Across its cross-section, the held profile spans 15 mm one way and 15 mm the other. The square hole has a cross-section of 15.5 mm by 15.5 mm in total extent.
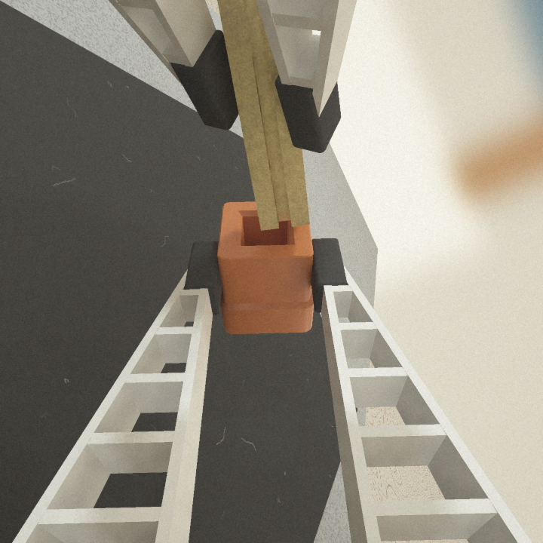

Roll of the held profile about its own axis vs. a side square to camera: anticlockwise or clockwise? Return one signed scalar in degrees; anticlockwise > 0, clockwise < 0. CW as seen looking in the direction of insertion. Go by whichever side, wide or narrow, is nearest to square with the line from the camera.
-3

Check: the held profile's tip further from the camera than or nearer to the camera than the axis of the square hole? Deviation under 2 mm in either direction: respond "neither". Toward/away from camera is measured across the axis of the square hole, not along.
neither

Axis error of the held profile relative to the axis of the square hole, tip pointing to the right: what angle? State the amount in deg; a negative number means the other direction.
7

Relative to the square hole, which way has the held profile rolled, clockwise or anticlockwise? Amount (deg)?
1° clockwise

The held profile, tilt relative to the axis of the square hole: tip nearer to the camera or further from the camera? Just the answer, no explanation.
Nearer

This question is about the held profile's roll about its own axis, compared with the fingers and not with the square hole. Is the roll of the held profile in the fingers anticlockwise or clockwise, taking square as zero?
Anticlockwise

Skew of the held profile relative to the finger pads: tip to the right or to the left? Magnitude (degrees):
11° right
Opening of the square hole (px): (264, 226)
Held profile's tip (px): (284, 215)
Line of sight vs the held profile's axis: 62°
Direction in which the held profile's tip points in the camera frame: [0.15, 0.80, 0.58]
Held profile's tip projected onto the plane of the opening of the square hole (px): (284, 226)
